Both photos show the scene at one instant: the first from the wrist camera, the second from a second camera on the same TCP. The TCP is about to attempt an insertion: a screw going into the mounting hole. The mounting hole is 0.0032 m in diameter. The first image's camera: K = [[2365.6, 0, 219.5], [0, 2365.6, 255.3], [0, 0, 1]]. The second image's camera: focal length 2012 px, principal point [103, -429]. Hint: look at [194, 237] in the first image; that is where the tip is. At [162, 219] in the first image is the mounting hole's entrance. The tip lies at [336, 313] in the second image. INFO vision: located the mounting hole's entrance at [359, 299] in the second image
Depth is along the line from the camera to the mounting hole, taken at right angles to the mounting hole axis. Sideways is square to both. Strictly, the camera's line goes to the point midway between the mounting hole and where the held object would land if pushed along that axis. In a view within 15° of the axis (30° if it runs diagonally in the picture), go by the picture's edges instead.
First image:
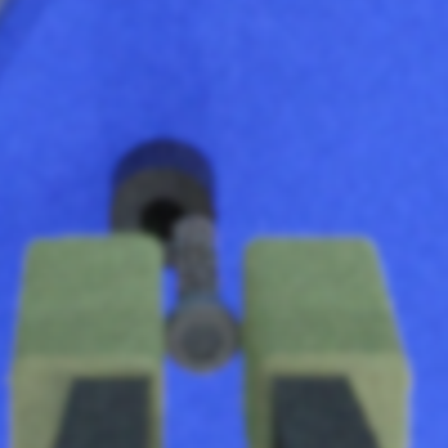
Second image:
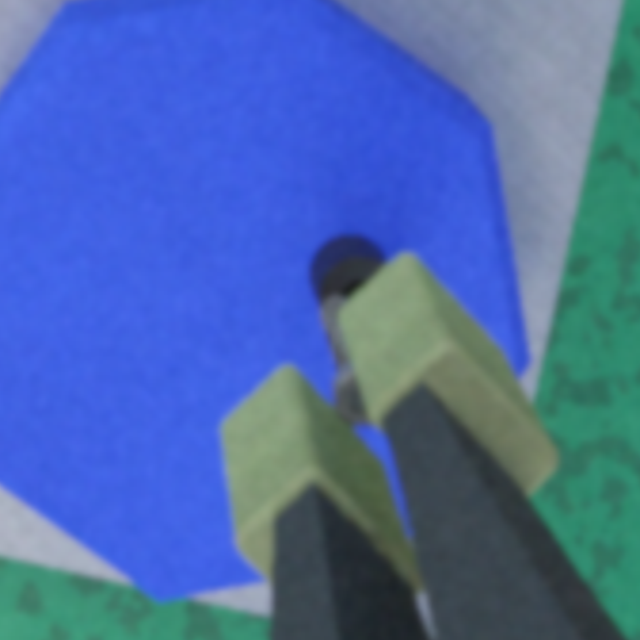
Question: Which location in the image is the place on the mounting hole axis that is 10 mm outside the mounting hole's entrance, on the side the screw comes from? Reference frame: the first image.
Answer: [160, 274]

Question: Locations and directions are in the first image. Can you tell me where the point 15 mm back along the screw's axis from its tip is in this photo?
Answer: [200, 323]

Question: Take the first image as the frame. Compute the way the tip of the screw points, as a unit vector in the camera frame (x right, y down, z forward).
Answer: [-0.03, -0.35, 0.94]

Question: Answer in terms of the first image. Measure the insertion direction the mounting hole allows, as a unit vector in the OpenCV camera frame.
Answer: [-0.01, -0.35, 0.94]

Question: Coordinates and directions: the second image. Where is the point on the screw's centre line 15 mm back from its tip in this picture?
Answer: [359, 384]

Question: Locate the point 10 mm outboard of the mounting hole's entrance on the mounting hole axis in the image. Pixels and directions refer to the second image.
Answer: [377, 341]

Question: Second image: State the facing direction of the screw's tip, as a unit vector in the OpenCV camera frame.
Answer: [0.00, 0.00, 1.00]

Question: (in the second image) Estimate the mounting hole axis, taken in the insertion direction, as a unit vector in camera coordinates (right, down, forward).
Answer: [-0.01, 0.02, 1.00]

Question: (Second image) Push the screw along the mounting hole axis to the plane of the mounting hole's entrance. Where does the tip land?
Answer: [335, 309]

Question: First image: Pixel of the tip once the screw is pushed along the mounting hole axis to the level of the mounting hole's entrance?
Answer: [194, 231]

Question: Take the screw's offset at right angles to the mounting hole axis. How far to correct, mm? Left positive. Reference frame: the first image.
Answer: 2.1 mm

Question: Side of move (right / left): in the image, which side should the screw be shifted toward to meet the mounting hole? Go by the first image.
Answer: Left
